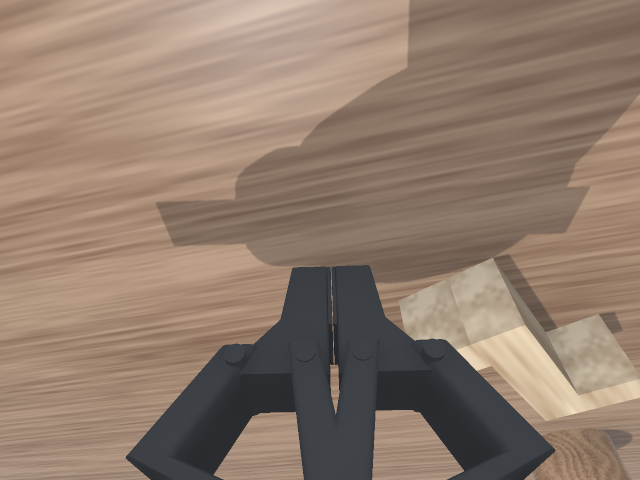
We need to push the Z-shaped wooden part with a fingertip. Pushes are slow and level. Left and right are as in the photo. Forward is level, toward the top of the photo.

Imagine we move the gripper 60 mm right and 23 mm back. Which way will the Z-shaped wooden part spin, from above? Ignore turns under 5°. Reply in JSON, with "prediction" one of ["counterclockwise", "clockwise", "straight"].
{"prediction": "clockwise"}
